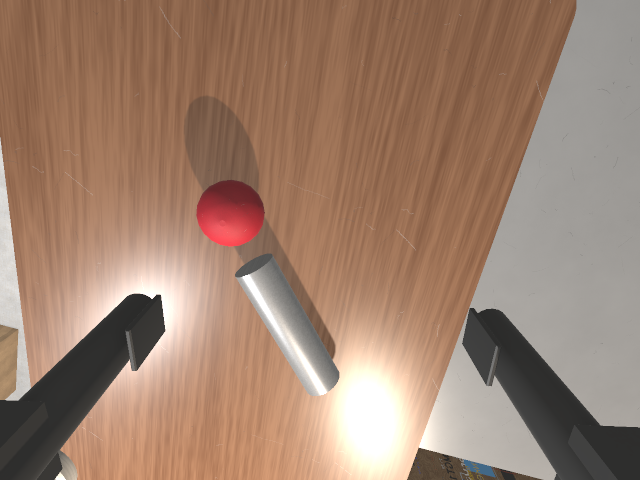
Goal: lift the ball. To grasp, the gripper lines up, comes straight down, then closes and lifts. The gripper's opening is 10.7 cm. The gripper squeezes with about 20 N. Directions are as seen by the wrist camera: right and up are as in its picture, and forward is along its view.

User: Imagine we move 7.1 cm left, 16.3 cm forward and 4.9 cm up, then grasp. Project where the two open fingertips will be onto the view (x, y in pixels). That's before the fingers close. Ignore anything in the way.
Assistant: [161, 211] and [295, 217]

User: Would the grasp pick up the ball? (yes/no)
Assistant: yes

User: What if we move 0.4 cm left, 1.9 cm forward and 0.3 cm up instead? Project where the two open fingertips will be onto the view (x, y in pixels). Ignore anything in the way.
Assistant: [174, 296] and [437, 307]

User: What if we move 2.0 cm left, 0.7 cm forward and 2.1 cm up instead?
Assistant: [117, 252] and [403, 264]
